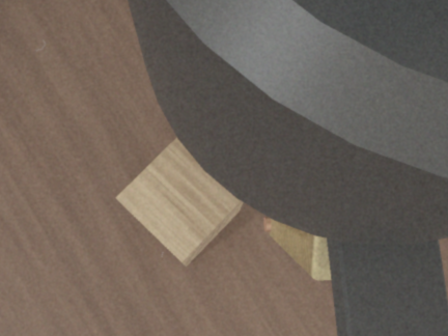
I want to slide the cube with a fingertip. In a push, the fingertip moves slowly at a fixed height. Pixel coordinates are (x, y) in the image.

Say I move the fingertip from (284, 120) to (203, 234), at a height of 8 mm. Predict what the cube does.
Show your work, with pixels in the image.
In the image, it goes mostly down.
The center of mass is at (183, 205). Projected to the push's height, it's at (184, 209).
The push's line passes right of the center of mass.
Pushing down, right of the center of mass, turns it clockwise.
Answer: It slides, and turns clockwise by about 45° (seen from above).
